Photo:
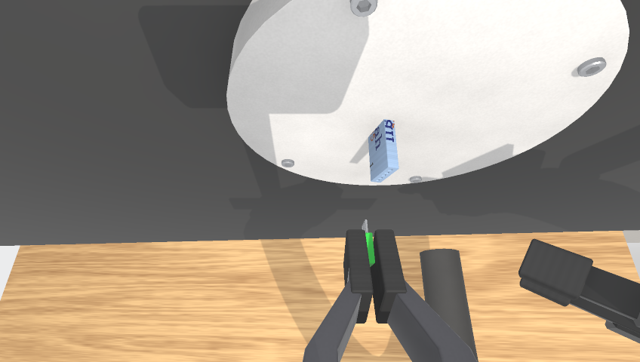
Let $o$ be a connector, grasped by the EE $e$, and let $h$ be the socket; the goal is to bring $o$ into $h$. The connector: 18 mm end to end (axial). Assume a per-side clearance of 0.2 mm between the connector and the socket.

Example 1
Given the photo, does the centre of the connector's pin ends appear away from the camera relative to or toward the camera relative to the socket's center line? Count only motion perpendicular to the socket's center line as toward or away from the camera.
Away

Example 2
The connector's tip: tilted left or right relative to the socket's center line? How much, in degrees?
2° left

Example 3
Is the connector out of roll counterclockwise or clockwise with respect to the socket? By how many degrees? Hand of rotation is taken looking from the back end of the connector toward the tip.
17° counterclockwise

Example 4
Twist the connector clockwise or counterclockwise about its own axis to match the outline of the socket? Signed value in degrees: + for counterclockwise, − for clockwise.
-17

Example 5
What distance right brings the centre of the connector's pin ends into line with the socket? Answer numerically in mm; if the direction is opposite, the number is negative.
9

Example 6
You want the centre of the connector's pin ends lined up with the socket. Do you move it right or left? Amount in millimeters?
9 mm right
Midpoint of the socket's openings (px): [384, 175]
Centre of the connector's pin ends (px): [364, 222]
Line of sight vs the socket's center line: 68°
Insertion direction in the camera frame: [0.01, -0.93, 0.37]
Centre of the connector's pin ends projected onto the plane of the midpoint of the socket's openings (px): [362, 196]
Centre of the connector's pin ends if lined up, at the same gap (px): [386, 206]
